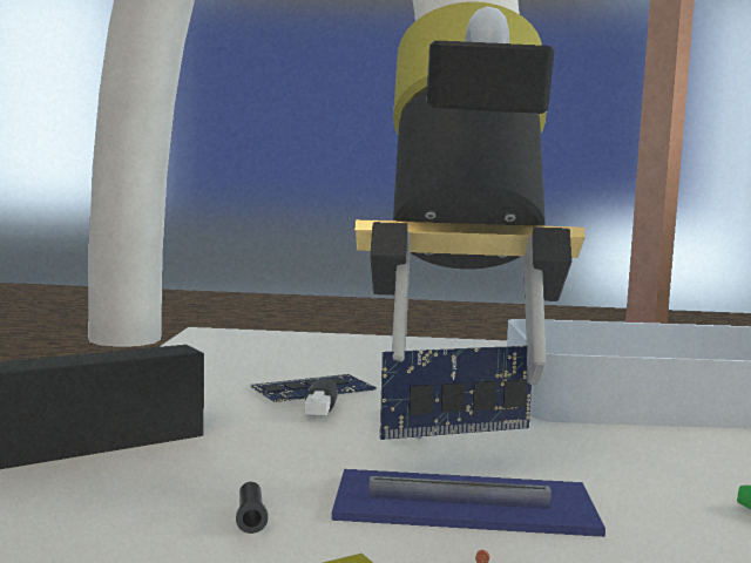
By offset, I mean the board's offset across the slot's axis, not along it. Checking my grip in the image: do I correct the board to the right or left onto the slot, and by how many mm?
Right, 2.2 mm
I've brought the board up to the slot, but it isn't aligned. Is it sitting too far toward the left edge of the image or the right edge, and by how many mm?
The left edge, 2.2 mm
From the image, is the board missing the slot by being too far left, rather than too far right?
Yes
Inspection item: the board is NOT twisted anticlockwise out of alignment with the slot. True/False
False
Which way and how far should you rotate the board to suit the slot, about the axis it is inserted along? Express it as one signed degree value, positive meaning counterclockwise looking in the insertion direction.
-21.3°
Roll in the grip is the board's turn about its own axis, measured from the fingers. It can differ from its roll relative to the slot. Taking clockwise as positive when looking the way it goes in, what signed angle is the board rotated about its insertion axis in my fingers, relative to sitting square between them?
-21.3°
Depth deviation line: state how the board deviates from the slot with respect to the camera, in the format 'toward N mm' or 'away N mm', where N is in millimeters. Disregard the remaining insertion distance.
away 21.3 mm
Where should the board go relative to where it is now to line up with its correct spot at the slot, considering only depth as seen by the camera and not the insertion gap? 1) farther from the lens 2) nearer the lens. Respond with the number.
2
